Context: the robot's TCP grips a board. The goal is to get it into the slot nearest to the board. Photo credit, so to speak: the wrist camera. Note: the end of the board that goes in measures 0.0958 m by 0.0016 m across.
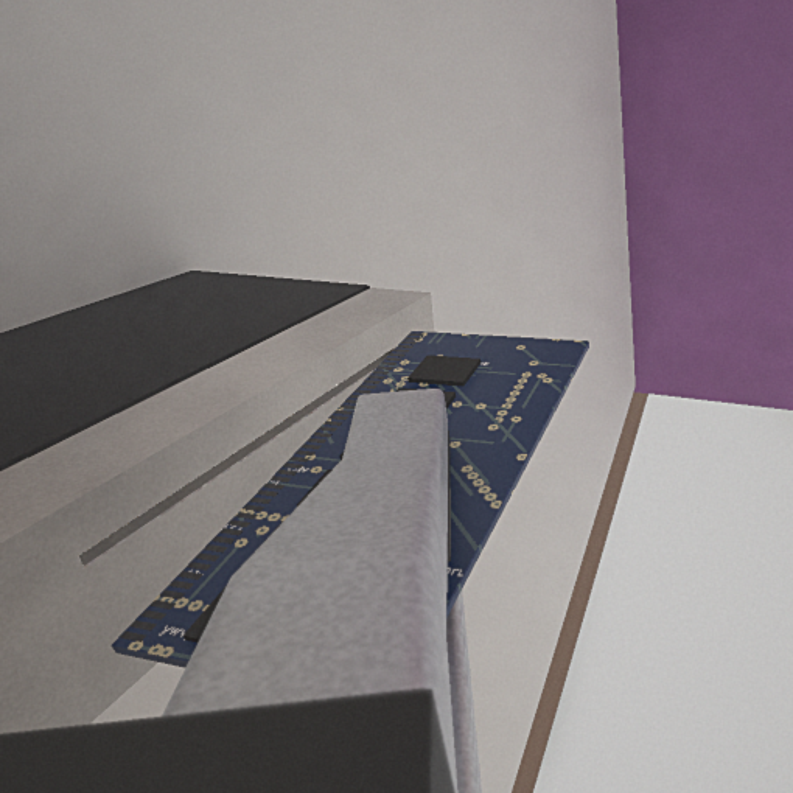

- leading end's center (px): (301, 449)
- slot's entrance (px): (281, 428)
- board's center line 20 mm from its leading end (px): (400, 460)
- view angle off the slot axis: 53°
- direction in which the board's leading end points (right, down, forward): [-0.96, -0.12, 0.27]
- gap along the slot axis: 0.0127 m
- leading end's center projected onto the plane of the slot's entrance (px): (243, 440)
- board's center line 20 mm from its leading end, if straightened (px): (399, 465)
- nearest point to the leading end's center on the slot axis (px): (336, 436)
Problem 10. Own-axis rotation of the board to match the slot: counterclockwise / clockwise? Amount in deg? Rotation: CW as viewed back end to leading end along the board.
8° clockwise
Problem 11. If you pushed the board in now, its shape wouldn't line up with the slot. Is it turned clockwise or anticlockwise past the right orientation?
It's turned anticlockwise past it.
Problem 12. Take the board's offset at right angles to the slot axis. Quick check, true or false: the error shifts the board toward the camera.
True
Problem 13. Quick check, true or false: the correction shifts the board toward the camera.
False
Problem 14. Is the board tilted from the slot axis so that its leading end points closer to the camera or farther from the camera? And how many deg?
0°
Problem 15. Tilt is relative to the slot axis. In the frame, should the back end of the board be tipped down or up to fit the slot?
down
